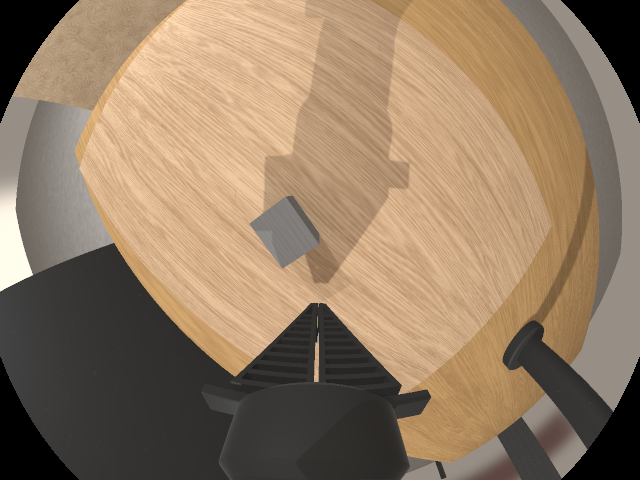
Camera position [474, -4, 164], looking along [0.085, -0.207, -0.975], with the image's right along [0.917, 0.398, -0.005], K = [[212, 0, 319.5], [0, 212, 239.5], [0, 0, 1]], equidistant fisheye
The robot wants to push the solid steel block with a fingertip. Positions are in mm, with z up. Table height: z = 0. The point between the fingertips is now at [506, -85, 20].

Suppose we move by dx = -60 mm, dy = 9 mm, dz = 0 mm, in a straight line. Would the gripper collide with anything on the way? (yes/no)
no

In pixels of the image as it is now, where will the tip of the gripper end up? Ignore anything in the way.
[249, 268]
